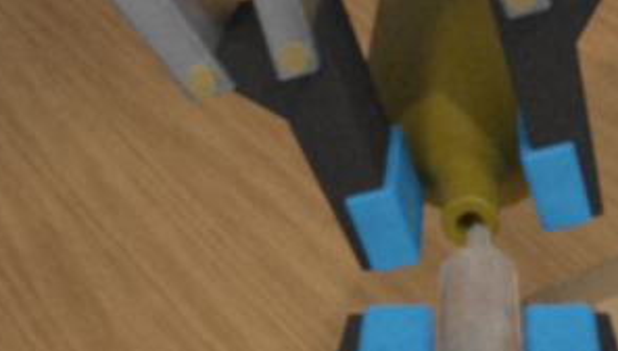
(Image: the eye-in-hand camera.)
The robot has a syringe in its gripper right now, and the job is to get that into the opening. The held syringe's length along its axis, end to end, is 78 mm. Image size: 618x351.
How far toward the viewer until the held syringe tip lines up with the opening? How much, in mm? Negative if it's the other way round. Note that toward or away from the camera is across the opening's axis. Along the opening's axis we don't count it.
-3
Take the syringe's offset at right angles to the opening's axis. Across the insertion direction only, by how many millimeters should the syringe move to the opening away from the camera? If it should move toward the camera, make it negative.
+3 mm
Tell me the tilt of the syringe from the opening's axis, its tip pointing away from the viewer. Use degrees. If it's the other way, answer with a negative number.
0
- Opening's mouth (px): (470, 224)
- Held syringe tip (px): (478, 234)
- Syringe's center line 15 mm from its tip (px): (478, 288)
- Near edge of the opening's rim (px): (470, 211)
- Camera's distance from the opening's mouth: 18.0 cm
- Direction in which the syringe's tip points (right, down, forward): [-0.01, -0.61, 0.79]
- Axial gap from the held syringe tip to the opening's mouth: 7 mm
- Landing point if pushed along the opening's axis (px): (478, 210)
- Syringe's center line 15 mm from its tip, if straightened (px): (478, 288)
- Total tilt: 0°
